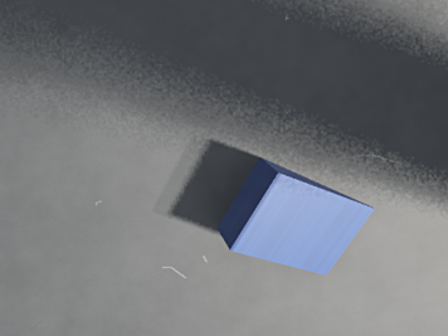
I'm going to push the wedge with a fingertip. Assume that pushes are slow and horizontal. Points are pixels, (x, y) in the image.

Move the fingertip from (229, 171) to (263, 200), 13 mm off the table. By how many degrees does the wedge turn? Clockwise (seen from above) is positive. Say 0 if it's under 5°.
0
